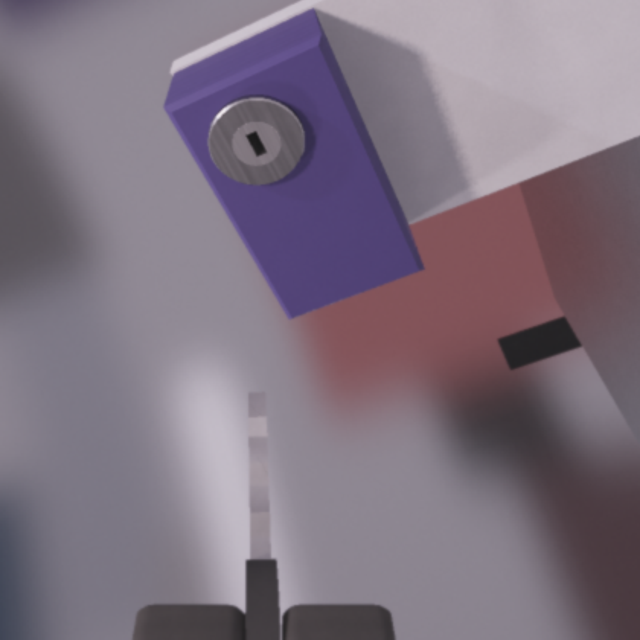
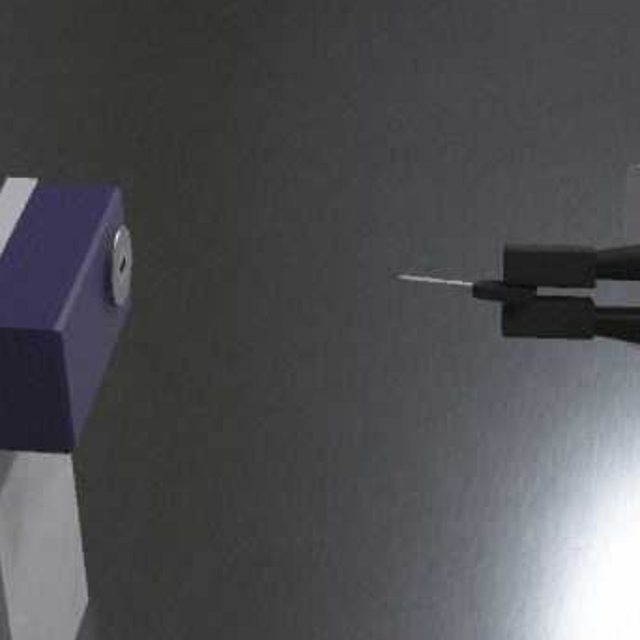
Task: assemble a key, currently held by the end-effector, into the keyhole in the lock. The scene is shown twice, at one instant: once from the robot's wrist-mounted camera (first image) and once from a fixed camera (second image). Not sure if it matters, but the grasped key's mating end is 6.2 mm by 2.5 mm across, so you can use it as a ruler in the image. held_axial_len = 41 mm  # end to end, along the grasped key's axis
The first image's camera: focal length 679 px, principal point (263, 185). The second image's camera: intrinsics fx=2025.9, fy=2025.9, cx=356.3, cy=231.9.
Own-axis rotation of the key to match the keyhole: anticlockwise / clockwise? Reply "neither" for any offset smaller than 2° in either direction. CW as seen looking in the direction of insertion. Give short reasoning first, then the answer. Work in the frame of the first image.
Across its leading end, its midline runs from (248, 396) to (265, 395)
Matched to the keyhole, that would run from (249, 398) to (264, 393)
So it's rolled about 25° clockwise
Answer: anticlockwise
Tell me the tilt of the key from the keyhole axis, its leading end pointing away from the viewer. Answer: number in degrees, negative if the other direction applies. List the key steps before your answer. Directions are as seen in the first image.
If it were straight, the key would be seen about 47° from end-on
It's seen about 57° from end-on
Its back end leans 57 - 47 = 10° away from the viewer, so its leading end points toward the viewer
Answer: -10
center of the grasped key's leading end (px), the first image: (256, 395)
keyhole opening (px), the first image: (256, 143)
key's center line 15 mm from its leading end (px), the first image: (259, 500)
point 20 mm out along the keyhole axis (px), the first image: (256, 182)
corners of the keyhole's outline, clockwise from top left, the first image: (245, 135), (256, 130), (267, 152), (257, 157)
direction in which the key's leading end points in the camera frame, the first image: [-0.03, -0.64, 0.77]
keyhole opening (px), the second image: (122, 266)
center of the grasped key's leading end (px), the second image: (398, 280)
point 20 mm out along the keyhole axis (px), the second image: (188, 269)
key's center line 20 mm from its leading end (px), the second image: (464, 287)
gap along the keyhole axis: 82.7 mm
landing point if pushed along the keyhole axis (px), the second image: (122, 266)
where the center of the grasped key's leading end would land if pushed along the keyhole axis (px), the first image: (256, 144)
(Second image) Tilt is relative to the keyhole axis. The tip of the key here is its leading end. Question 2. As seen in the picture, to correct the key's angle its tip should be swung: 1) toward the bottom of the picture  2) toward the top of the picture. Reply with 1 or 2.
1
